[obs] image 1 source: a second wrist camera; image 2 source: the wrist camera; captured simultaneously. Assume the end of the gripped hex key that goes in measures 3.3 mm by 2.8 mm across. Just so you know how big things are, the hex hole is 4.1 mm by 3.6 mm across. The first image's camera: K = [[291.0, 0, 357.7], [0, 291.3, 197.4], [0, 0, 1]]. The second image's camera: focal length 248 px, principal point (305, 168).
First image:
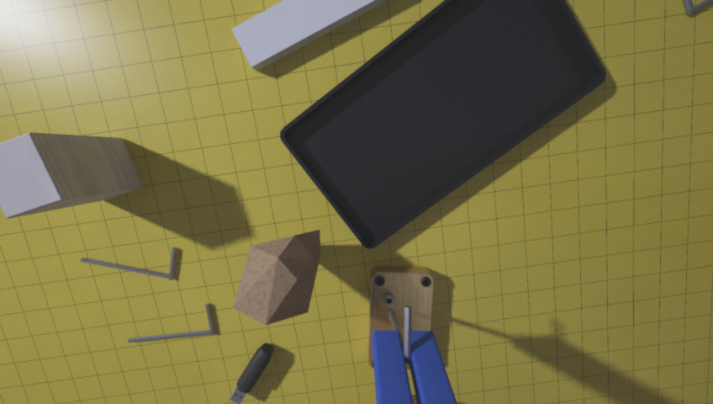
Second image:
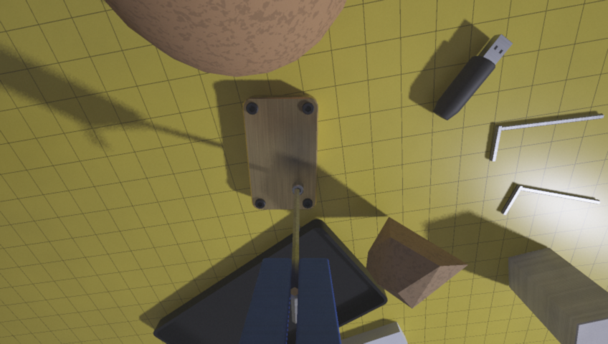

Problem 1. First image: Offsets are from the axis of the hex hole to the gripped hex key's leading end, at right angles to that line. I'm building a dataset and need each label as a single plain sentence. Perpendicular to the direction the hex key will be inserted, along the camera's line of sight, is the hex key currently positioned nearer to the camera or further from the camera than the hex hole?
It is positioned further from the camera.
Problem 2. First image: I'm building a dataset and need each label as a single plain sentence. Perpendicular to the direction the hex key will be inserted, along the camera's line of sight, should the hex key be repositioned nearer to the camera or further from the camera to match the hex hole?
It should be repositioned nearer to the camera.
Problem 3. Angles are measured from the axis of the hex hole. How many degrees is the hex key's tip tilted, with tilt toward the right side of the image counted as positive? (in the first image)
-3°
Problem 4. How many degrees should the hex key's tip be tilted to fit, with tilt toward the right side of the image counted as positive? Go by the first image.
3°
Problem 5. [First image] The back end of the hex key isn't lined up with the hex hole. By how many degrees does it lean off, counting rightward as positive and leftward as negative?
+3°
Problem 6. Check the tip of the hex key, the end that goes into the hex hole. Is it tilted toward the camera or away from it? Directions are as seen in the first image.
Away from it
